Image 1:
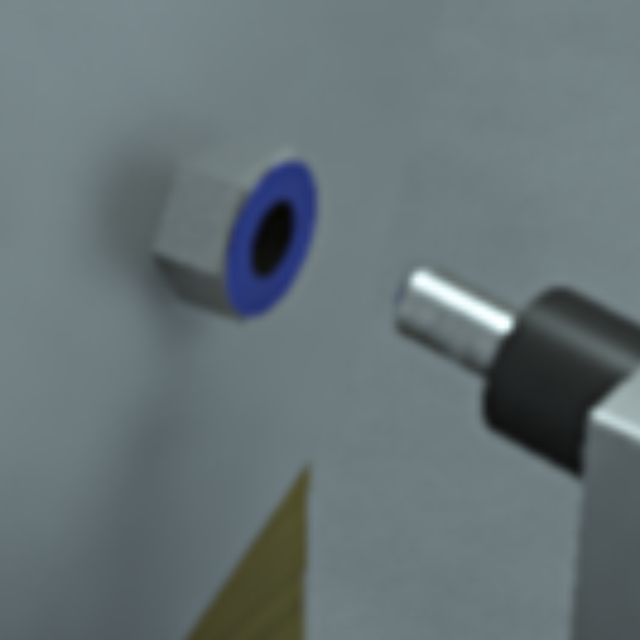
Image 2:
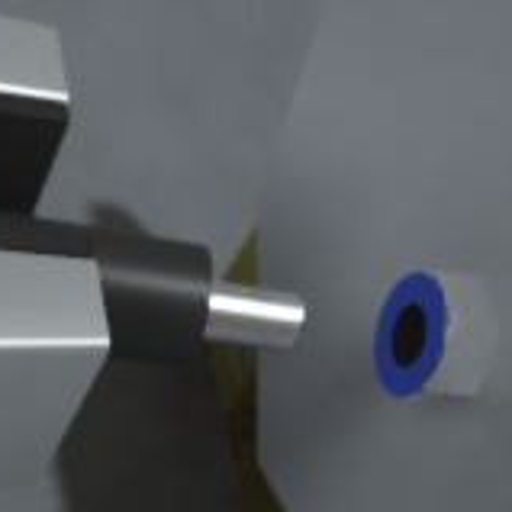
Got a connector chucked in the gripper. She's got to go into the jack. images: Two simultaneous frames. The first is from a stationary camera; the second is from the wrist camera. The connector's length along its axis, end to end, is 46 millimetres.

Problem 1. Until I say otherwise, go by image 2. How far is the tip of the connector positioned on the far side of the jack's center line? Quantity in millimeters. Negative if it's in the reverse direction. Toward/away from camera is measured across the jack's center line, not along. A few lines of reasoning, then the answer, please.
Image 2: leading end at (298, 324), jack at (408, 335)
Image 1: leading end at (410, 296), jack at (272, 239)
Let g be the gap along the axis, d the offset away from image 2's camera, and s the offset downward in image 2
s ≈ 0.0 mm
In image 2 it looks 10.5 mm out along the axis: 0.84 g + 0.55 d = 10.5
In image 1 it looks 0.6 mm across the axis (down is positive): 1.0 d + 0.1 s = 0.6
Solving: g = 12.1 mm, d = 0.6 mm
So: +0.6
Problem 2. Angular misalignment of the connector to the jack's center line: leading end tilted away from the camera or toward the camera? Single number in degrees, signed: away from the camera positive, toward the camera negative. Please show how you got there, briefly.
If it were straight, the connector would be seen about 61° from end-on
It's seen about 69° from end-on
Its tail end leans 69 - 61 = 8° away from the camera, so its leading end points toward the camera
So: -8
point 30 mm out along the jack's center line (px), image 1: (632, 364)
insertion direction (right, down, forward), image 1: [-0.83, -0.28, 0.49]
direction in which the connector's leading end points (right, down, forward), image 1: [-0.75, -0.39, 0.54]
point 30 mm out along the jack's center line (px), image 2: (132, 306)
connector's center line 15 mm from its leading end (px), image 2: (151, 301)
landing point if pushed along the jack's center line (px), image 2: (405, 335)
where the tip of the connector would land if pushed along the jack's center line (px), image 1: (269, 247)
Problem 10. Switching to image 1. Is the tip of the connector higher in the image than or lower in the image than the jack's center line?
lower
